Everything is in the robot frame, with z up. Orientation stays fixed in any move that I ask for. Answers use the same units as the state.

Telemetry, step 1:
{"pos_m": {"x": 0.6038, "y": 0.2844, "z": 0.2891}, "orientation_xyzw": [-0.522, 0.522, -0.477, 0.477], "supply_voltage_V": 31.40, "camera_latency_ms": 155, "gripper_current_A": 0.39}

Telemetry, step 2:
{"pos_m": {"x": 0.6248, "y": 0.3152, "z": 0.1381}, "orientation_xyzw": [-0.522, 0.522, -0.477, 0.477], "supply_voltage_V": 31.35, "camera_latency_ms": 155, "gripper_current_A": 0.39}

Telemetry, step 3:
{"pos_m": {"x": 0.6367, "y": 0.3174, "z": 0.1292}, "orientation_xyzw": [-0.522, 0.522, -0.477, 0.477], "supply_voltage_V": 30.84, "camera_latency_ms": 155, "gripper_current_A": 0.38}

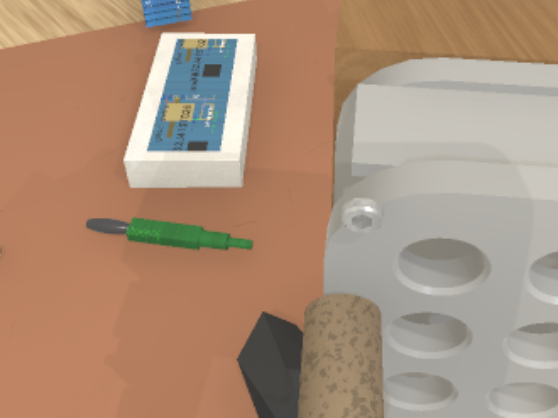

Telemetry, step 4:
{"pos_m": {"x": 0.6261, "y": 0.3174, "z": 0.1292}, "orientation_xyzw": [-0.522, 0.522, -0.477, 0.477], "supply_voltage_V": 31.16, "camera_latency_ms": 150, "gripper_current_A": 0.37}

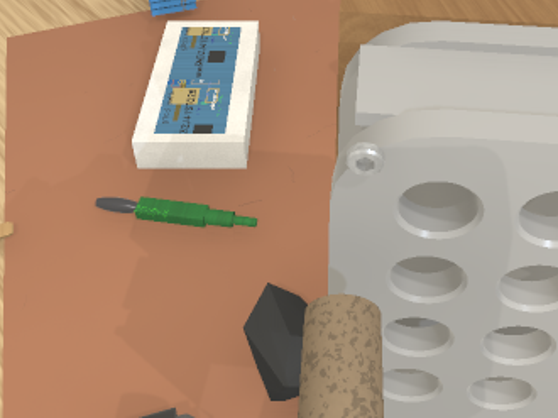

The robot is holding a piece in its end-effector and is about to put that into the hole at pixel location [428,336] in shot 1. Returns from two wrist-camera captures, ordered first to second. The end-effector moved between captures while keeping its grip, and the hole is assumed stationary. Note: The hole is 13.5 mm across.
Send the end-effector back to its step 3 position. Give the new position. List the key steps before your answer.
Now at {"x": 0.6261, "y": 0.3174, "z": 0.1292}
Move by {"x": 0.0106, "y": 0.0000, "z": 0.0000}
x: 0.6261 + 0.0106 = 0.6367
y: 0.3174 + 0.0000 = 0.3174
z: 0.1292 + 0.0000 = 0.1292
=> {"x": 0.6367, "y": 0.3174, "z": 0.1292}
